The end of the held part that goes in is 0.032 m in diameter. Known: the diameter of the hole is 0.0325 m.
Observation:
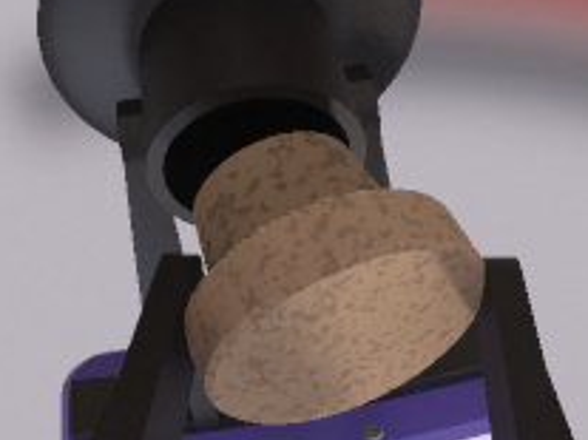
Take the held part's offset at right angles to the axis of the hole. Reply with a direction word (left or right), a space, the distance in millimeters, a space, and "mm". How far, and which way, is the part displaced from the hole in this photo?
right 2 mm
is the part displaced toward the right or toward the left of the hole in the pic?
toward the right
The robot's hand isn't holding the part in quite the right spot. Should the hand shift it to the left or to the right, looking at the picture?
It should shift it to the left.
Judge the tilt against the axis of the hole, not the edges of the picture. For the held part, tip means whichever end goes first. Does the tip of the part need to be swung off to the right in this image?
Yes.
